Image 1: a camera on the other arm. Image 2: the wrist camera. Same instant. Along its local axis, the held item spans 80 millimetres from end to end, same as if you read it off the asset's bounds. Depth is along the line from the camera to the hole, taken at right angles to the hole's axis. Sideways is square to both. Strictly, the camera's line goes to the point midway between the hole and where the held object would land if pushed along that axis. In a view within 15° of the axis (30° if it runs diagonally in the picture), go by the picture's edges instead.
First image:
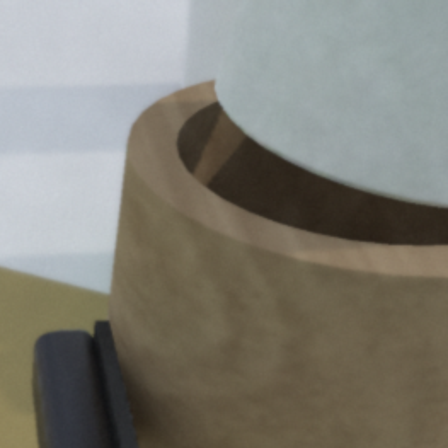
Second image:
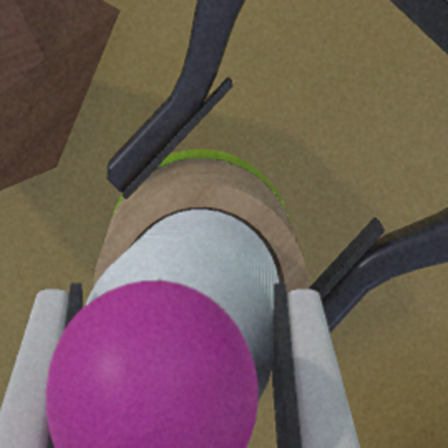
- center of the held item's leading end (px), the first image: (380, 125)
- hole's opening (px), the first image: (358, 155)
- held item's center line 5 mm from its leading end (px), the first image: (409, 60)
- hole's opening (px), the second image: (200, 293)
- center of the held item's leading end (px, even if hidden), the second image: (200, 290)
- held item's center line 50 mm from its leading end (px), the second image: (169, 355)
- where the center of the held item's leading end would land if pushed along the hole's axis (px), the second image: (200, 286)
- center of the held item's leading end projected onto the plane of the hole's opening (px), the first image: (371, 159)
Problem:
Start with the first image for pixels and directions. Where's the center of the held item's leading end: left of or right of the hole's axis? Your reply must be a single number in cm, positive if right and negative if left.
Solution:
0.10
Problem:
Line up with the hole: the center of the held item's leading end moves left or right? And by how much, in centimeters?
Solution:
left, 0.10 cm
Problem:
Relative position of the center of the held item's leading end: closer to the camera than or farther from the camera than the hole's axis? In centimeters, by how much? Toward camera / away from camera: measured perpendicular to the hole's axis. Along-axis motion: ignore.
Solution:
closer, 0.04 cm
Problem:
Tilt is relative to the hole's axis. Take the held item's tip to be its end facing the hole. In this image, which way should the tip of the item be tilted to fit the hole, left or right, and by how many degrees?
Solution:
Right, 7 degrees
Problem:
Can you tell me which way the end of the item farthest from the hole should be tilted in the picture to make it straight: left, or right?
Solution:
Left
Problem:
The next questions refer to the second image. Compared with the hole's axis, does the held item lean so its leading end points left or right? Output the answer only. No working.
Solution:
right
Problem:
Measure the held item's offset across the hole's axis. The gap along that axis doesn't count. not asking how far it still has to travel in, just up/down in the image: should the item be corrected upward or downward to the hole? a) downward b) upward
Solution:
a
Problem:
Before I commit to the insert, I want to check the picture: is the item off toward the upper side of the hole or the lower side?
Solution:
It's off toward the upper side in the picture.
